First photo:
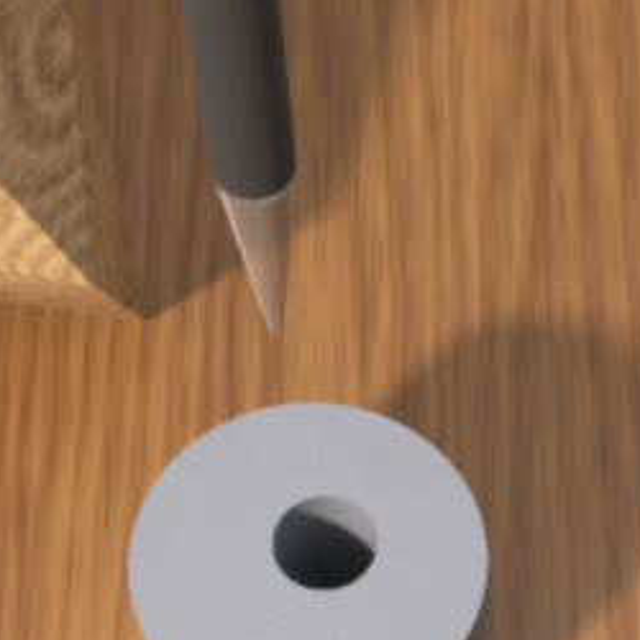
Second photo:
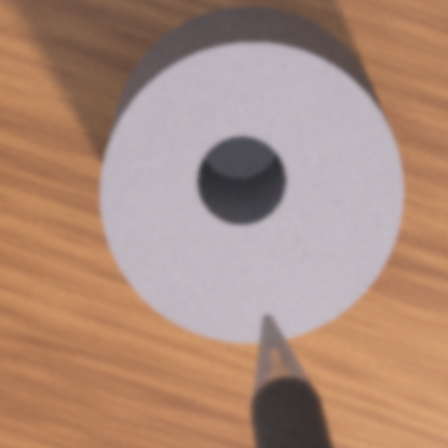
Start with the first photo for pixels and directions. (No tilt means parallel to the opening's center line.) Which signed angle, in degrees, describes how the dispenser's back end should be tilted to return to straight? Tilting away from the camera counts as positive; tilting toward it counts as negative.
+2°
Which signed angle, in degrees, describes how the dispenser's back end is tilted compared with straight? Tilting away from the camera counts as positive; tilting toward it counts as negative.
-2°
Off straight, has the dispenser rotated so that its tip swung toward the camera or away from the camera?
Away from the camera
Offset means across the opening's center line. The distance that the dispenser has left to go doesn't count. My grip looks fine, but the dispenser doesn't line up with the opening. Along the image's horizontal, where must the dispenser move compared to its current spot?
To the right of it.
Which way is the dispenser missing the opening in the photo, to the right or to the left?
It's missing it to the left.
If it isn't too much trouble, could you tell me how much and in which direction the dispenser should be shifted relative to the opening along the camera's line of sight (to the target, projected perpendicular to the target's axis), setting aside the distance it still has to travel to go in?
2.8 mm away from the camera
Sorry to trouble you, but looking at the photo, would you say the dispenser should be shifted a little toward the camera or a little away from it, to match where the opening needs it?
away
